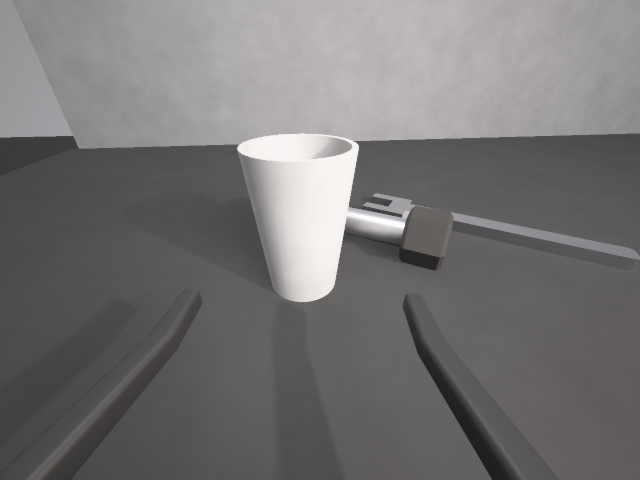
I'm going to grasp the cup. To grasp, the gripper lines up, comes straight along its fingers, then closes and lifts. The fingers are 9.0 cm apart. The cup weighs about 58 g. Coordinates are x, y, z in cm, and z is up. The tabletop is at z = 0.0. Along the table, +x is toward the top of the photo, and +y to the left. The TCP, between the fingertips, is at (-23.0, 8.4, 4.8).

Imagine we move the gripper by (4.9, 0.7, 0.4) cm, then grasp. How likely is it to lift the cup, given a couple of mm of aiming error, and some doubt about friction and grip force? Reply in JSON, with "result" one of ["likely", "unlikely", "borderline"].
{"result": "unlikely"}

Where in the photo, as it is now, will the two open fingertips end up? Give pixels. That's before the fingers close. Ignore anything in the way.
(218, 233) and (370, 236)

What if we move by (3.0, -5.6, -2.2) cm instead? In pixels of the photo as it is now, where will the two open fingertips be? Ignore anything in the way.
(325, 290) and (481, 292)

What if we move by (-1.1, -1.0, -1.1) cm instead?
(219, 335) and (428, 339)

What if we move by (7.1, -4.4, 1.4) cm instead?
(305, 203) and (446, 205)

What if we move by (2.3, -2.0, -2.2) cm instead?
(260, 297) and (421, 300)
